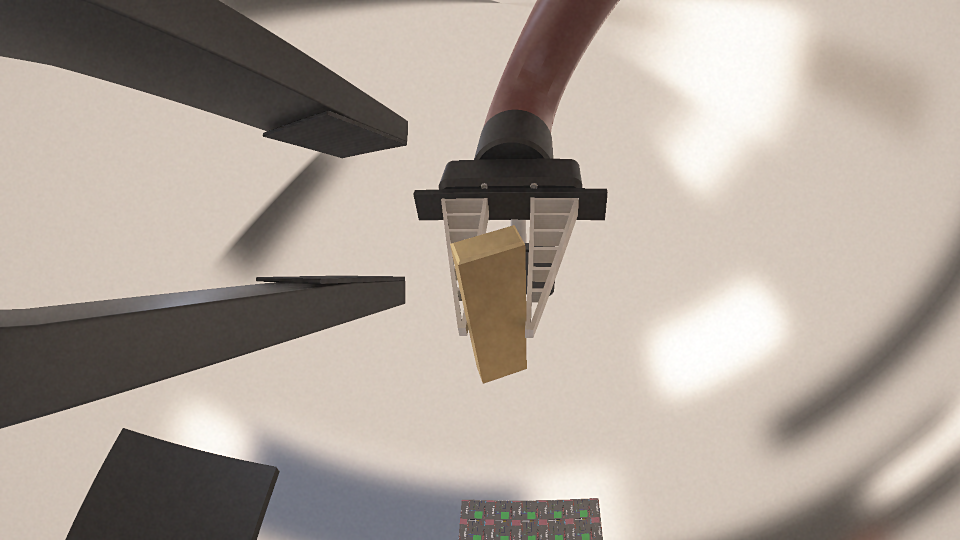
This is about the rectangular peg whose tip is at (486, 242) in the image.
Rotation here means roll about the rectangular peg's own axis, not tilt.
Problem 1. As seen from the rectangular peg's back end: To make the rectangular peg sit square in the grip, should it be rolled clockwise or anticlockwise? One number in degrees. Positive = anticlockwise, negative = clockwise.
+24
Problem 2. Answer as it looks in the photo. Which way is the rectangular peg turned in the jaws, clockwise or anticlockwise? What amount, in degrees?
24° anticlockwise
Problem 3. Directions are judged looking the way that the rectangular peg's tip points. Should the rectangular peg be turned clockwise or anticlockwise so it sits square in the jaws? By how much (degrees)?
24° anticlockwise
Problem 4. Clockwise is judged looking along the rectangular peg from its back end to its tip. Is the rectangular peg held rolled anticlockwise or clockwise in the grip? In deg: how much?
24° clockwise
